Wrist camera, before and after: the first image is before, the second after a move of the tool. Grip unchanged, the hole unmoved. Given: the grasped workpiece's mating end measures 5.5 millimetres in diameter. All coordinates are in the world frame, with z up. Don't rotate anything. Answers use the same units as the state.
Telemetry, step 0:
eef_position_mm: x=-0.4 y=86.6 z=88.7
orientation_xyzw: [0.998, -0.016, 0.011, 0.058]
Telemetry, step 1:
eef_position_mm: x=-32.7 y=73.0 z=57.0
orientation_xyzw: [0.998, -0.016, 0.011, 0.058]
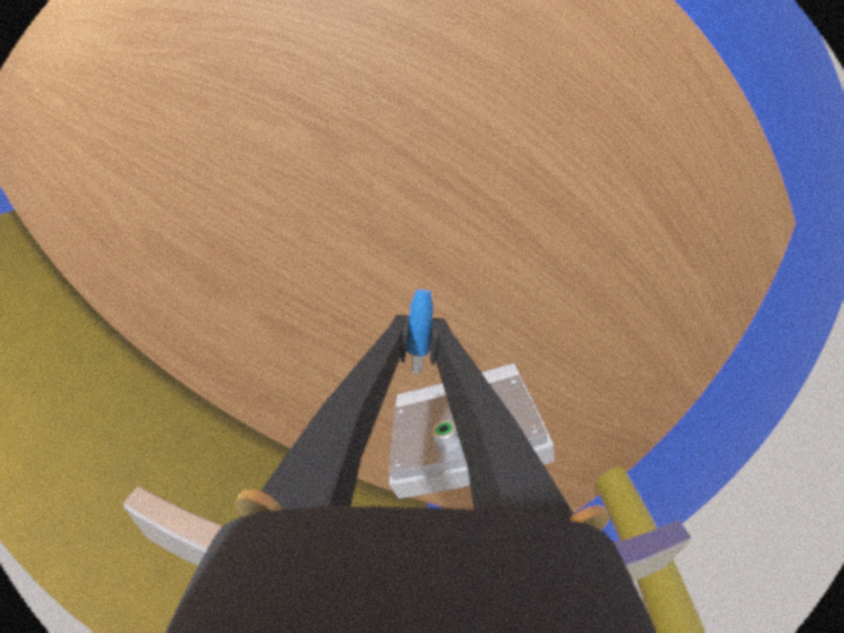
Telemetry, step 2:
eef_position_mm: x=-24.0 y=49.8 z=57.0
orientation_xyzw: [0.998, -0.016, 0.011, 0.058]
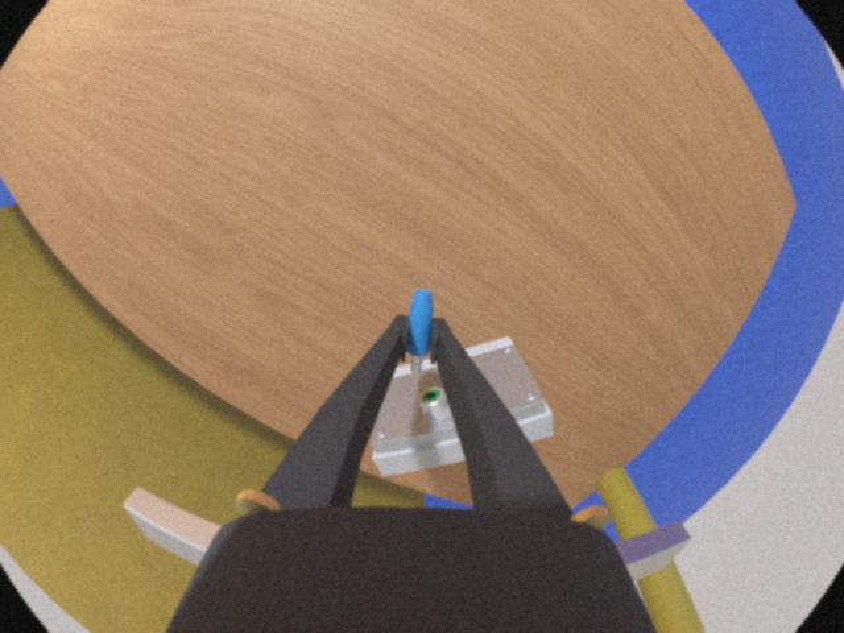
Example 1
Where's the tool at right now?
x=-24.0 y=49.8 z=57.0
